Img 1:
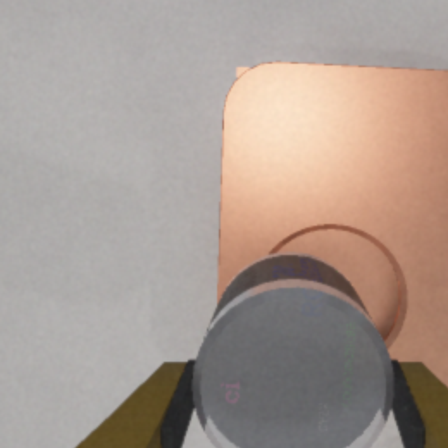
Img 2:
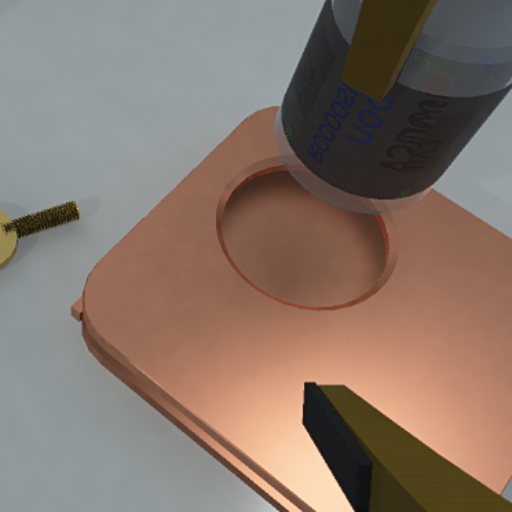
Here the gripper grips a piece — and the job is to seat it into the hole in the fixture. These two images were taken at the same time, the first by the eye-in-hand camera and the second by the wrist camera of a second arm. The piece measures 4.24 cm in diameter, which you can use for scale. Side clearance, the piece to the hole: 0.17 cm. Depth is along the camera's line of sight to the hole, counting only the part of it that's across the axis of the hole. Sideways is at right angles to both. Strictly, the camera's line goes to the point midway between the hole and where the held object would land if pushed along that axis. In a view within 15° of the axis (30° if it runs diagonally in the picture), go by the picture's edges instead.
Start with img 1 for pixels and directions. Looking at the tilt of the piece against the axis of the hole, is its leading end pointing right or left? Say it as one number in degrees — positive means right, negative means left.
-1
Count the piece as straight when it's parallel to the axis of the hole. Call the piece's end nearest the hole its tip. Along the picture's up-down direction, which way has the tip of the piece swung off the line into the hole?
Downward
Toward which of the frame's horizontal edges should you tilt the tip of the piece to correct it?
Toward the top edge
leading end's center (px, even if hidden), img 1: (289, 323)
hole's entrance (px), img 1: (329, 301)
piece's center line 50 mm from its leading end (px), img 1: (292, 378)
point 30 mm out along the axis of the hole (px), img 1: (335, 329)
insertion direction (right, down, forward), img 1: [0.00, -0.17, 0.98]
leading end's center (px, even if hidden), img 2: (354, 145)
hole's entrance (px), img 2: (307, 228)
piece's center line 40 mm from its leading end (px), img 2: (420, 36)
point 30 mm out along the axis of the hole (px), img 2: (339, 161)
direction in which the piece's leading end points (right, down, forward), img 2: [-0.08, 0.47, 0.88]
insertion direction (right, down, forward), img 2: [-0.05, 0.52, 0.85]
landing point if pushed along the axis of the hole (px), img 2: (328, 197)
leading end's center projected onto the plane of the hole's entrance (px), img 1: (290, 302)
